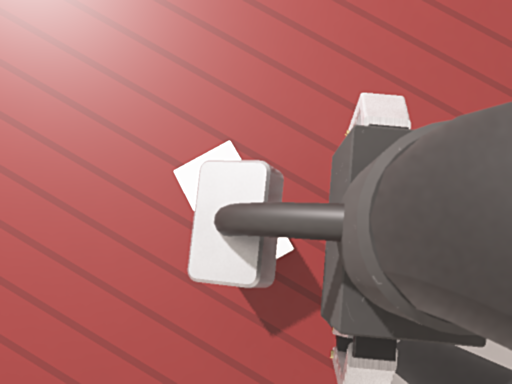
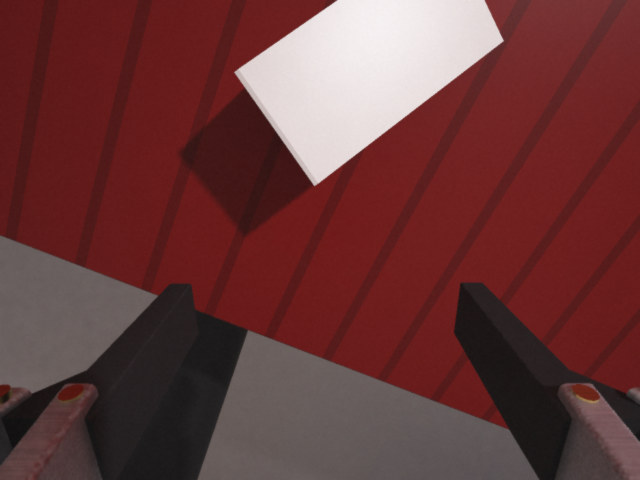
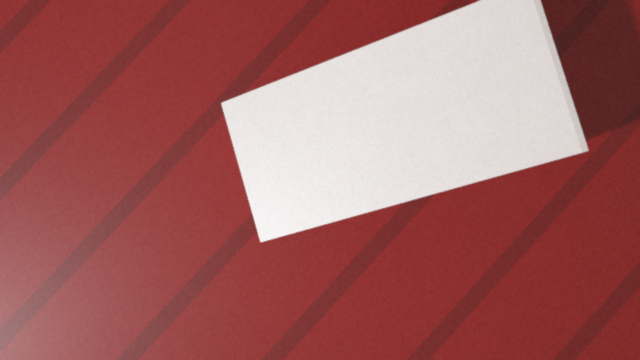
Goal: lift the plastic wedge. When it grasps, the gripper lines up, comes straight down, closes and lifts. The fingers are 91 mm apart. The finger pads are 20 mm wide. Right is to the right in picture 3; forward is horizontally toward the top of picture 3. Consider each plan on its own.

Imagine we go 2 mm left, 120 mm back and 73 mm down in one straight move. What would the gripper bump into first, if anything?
The plastic wedge

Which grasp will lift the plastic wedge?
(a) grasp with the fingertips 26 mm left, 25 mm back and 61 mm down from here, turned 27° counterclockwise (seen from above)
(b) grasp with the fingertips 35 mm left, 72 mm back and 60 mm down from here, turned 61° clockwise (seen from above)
(b)

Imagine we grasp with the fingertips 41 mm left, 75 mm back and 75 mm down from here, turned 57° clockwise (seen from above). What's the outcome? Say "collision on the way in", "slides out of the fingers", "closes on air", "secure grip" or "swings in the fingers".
secure grip

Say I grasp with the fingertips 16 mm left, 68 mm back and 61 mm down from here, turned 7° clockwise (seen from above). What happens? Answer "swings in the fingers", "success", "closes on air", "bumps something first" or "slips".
slips

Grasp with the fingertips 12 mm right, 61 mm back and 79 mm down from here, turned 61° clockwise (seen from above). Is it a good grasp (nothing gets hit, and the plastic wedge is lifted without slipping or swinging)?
No.

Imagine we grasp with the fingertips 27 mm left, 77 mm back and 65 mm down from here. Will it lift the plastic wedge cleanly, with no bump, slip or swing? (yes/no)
no

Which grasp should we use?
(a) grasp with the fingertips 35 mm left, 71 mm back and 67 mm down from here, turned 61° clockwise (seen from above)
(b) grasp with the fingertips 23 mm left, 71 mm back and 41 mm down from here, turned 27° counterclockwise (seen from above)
(a)
